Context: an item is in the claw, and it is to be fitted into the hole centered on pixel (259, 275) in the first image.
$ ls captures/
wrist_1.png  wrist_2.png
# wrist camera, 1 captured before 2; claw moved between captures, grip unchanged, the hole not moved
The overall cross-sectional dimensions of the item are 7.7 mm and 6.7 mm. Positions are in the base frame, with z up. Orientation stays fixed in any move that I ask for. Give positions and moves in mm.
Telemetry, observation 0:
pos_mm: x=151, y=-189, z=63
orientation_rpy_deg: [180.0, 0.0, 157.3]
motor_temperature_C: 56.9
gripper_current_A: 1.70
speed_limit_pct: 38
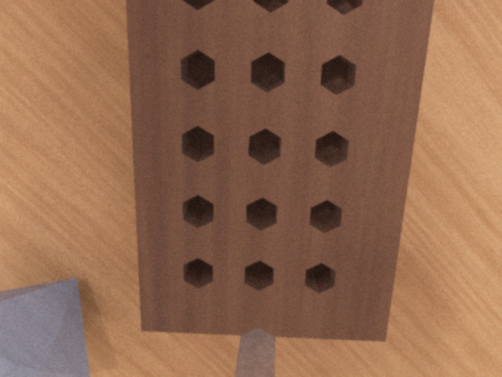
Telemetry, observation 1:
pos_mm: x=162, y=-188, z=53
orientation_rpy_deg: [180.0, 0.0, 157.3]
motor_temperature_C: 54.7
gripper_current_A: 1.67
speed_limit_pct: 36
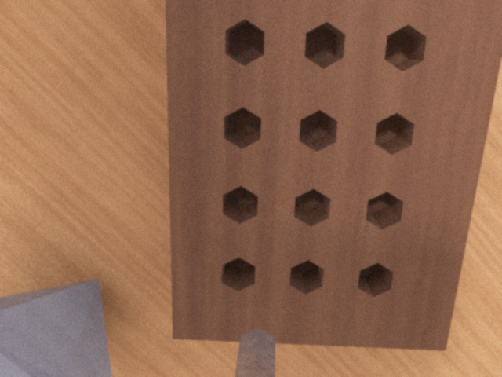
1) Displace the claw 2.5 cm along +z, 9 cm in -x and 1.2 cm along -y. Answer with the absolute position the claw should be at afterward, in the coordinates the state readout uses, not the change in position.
x=72, y=-200, z=78

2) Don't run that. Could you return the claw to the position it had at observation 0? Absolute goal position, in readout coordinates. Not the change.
x=151, y=-189, z=63
